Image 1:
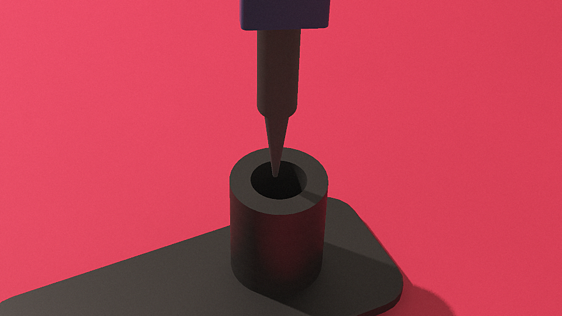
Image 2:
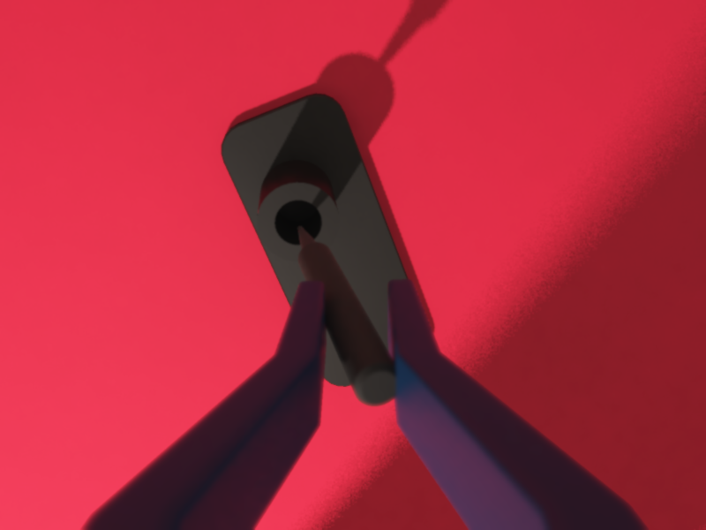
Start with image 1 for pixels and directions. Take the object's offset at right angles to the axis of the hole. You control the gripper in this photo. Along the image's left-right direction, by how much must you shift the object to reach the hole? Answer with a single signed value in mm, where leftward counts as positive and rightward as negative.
-1 mm

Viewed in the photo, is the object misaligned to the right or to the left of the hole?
Left

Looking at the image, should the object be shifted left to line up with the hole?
No

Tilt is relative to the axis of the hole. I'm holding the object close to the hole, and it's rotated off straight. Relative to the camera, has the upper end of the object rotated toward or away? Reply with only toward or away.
toward

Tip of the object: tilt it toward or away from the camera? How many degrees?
Toward, 8°
